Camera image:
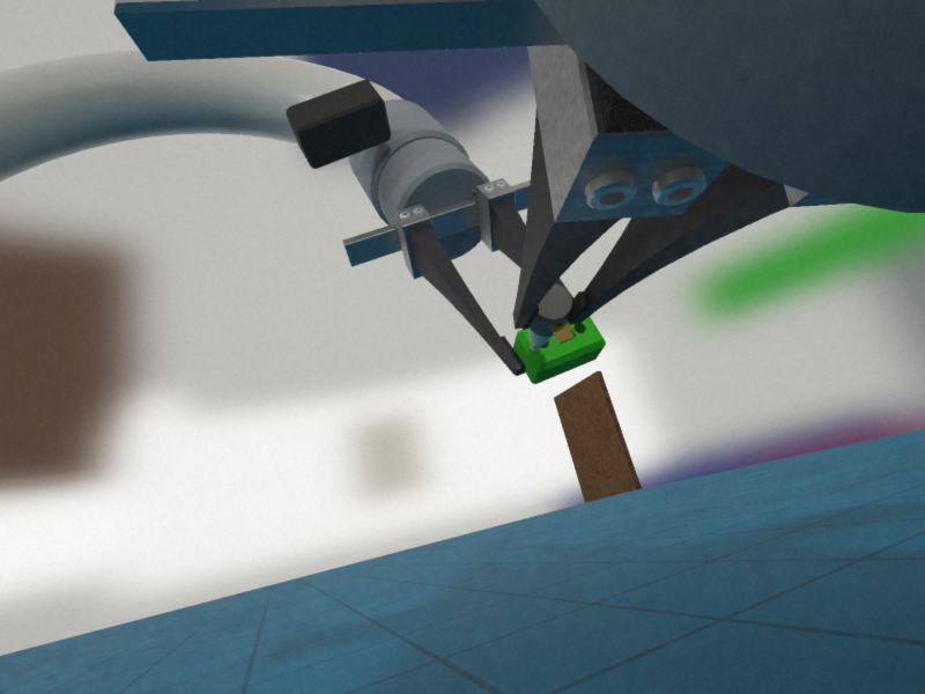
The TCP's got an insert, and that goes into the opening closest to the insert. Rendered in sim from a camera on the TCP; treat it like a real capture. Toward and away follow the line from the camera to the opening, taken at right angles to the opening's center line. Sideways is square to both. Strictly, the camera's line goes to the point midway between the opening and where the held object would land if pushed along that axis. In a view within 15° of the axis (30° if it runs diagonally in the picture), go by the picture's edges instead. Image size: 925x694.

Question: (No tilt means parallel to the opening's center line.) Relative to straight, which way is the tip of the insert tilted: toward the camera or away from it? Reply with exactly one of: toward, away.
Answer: away

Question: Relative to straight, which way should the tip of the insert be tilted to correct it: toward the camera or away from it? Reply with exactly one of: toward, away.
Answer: toward

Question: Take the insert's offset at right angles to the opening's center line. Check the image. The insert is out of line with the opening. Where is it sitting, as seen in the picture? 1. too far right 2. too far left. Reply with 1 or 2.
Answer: 2

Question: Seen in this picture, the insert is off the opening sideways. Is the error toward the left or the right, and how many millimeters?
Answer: Toward the left, 2.6 mm

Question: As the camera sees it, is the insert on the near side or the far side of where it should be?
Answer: the near side

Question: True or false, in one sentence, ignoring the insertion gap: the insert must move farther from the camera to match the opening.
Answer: True, it must move farther from the camera.
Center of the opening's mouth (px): (543, 342)
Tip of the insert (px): (535, 346)
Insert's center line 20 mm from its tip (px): (542, 326)
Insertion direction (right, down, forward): [-0.03, 0.44, 0.90]
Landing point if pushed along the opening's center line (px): (534, 347)
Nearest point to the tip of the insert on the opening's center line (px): (543, 341)
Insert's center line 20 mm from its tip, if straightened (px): (543, 322)
